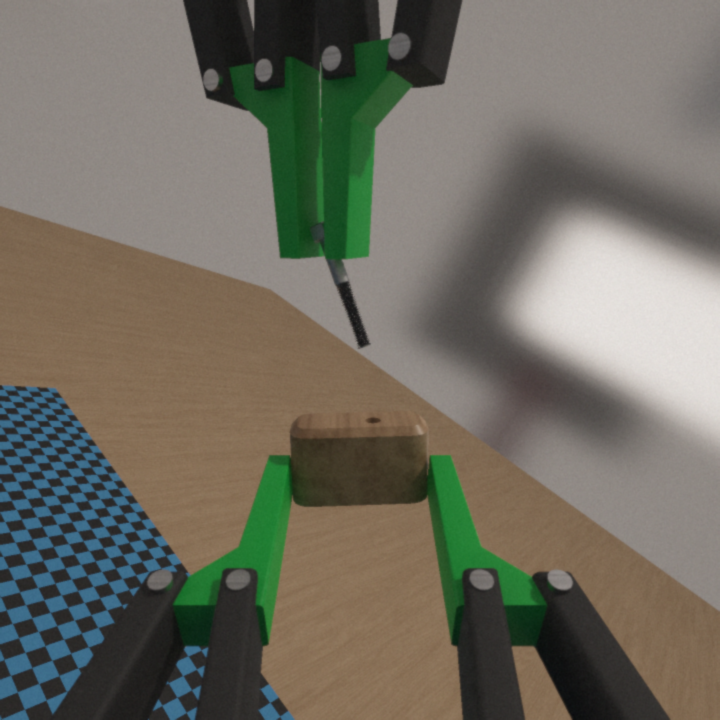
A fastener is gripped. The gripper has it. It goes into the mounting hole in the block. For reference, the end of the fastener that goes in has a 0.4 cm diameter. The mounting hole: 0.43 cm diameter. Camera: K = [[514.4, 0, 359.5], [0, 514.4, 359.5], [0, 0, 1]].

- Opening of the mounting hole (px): (372, 420)
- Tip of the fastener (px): (364, 346)
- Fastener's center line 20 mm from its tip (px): (338, 271)
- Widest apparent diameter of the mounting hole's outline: 16 px
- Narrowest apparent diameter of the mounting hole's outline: 6 px
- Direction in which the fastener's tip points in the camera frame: [0.33, 0.94, 0.07]
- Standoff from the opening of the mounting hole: 0.021 m
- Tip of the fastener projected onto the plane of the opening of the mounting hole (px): (365, 423)
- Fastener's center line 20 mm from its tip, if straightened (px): (364, 266)

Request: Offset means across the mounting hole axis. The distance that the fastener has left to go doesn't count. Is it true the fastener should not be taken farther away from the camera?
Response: No

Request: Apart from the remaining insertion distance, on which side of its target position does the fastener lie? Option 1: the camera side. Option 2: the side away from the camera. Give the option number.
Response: 1

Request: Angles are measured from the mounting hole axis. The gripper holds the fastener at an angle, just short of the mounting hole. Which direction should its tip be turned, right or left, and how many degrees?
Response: Left, 19 degrees

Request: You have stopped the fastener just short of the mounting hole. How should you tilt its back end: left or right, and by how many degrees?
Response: Right, 19°

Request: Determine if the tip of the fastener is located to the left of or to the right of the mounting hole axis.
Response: Left

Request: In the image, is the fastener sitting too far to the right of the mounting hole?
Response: No

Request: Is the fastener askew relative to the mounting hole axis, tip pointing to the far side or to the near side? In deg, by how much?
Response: 10° to the near side

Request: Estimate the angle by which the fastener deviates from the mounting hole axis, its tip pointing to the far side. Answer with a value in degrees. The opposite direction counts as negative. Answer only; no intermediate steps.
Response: -10
